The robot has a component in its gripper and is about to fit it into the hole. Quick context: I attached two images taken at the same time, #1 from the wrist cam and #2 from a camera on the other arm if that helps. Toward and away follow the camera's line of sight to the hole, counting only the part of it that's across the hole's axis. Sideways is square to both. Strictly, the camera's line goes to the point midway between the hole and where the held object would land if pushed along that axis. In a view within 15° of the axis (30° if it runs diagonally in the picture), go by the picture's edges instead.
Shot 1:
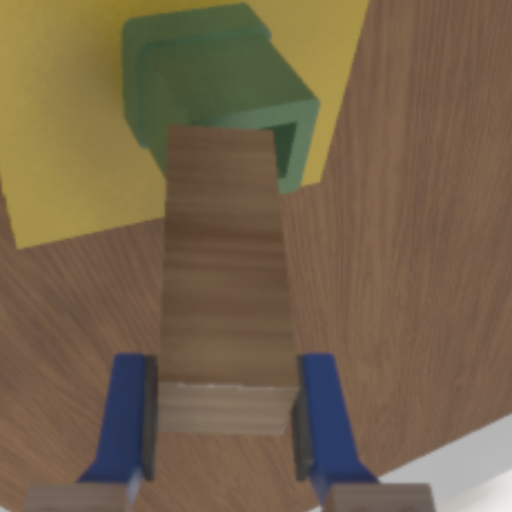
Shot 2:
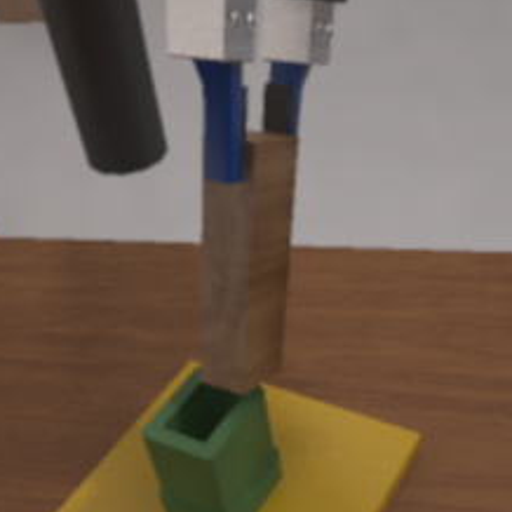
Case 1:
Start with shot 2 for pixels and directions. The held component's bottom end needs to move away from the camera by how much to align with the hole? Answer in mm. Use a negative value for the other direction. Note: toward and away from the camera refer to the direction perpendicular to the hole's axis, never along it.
-5
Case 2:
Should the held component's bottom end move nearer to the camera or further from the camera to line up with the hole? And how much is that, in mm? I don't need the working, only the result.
nearer, 5 mm
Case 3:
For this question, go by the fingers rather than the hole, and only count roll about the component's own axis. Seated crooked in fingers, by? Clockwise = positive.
+4°
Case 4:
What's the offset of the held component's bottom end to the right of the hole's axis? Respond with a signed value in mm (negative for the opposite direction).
17
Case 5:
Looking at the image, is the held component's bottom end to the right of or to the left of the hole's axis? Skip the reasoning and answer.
right
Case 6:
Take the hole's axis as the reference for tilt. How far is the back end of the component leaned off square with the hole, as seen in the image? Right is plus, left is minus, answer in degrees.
13°
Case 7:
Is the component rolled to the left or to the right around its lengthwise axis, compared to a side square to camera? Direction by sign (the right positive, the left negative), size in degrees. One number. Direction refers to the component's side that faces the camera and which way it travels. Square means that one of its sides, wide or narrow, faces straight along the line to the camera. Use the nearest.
-31
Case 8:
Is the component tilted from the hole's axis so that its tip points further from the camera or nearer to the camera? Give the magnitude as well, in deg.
nearer, 18°
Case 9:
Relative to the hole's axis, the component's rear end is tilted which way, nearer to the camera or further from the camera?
further
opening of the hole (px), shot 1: (249, 159)
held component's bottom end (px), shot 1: (217, 157)
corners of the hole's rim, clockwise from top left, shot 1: (208, 138), (297, 121), (285, 177), (203, 195)
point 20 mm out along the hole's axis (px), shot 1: (279, 203)
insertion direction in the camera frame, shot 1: [-0.37, -0.78, 0.50]
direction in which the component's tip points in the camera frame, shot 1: [0.00, -0.84, 0.54]
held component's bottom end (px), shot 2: (241, 376)
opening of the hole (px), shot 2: (203, 410)
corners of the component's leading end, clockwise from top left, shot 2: (200, 381), (240, 359), (281, 371), (243, 395)
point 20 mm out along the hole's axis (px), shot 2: (192, 369)
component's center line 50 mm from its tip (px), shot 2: (247, 234)
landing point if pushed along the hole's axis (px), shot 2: (244, 392)
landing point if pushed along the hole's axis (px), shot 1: (205, 139)
